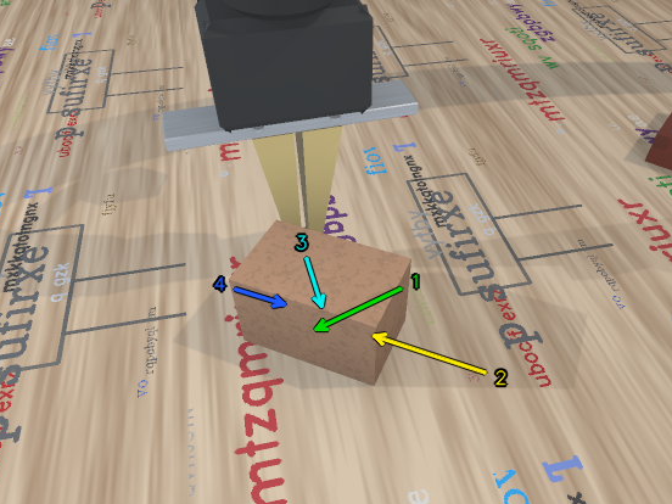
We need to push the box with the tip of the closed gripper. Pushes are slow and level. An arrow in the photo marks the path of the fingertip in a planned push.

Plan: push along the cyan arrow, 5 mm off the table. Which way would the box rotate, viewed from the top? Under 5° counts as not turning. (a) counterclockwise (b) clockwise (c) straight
a
